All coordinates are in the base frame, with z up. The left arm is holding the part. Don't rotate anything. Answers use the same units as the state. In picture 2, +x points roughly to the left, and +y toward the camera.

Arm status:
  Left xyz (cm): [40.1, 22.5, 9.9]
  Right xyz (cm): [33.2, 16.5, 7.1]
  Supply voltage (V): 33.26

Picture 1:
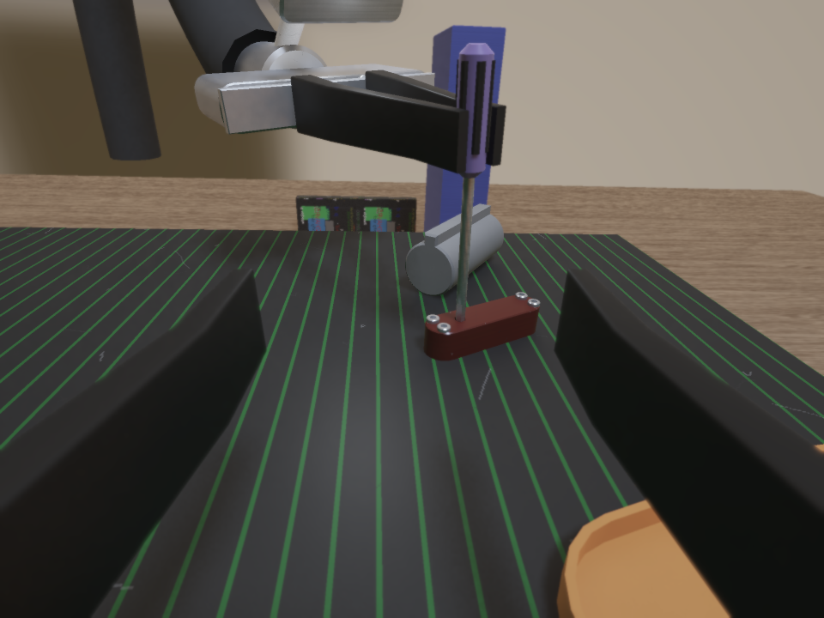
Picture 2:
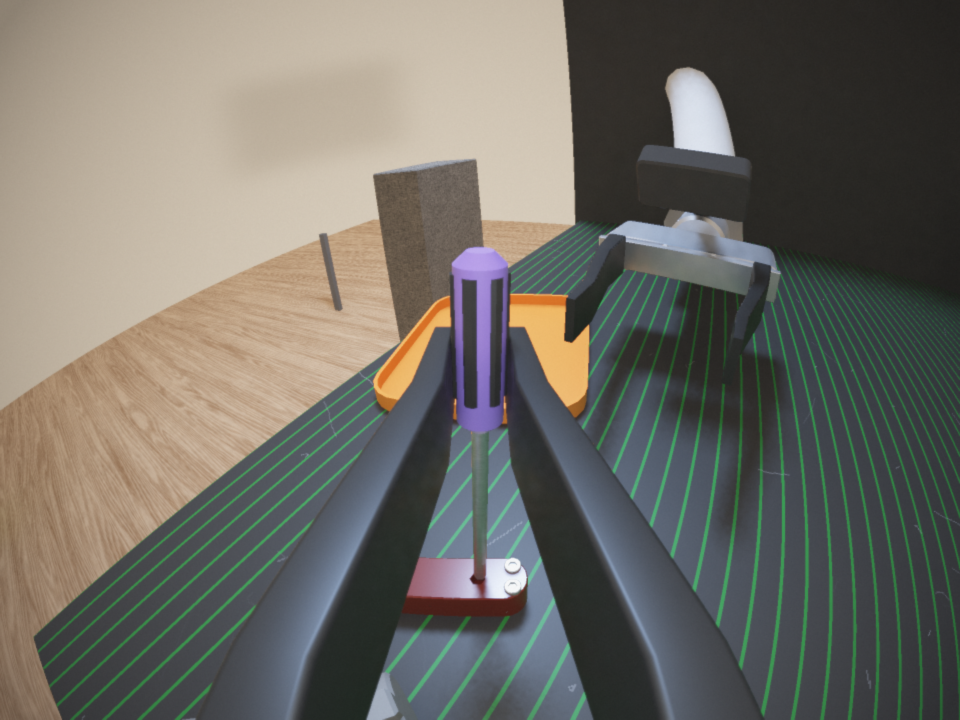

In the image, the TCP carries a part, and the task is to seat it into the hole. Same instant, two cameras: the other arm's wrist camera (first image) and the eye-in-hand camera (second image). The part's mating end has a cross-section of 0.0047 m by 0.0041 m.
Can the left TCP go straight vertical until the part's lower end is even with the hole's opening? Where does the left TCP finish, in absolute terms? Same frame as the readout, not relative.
[40.1, 22.5, 9.9]
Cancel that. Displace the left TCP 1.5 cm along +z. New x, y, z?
[40.1, 22.5, 11.4]
